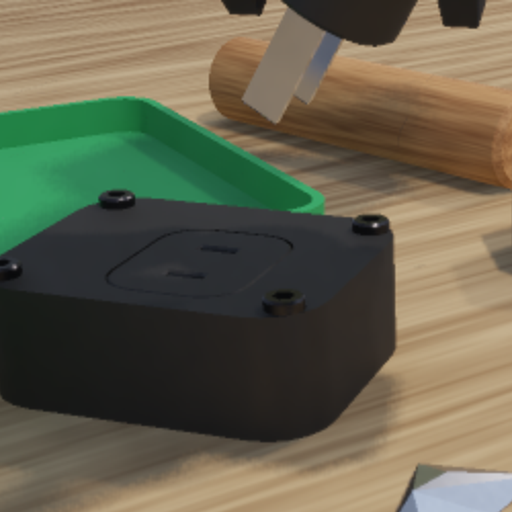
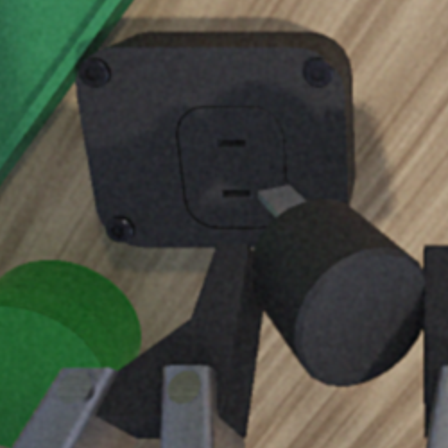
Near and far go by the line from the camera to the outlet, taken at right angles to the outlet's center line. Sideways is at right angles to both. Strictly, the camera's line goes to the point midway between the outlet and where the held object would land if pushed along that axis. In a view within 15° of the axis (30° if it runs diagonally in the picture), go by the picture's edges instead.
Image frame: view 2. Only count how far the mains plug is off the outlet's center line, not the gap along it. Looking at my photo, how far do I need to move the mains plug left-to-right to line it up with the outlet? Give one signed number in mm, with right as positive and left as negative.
-13 mm
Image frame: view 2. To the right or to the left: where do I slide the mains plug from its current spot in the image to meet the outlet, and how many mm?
To the left, 13 mm
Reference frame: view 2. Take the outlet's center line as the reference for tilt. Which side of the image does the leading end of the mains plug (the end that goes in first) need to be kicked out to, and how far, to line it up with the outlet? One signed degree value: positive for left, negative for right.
-26.0°
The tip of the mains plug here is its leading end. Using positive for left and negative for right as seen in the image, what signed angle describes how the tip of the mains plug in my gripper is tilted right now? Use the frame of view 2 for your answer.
26.0°
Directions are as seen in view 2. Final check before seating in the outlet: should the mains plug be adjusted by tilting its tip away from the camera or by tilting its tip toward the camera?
It should be adjusted by tilting its tip 17.3° toward the camera.
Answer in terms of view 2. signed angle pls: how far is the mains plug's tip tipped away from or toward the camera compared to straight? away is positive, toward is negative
+17.3°
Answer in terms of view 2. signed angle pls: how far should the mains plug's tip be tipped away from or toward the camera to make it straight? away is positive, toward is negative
-17.3°
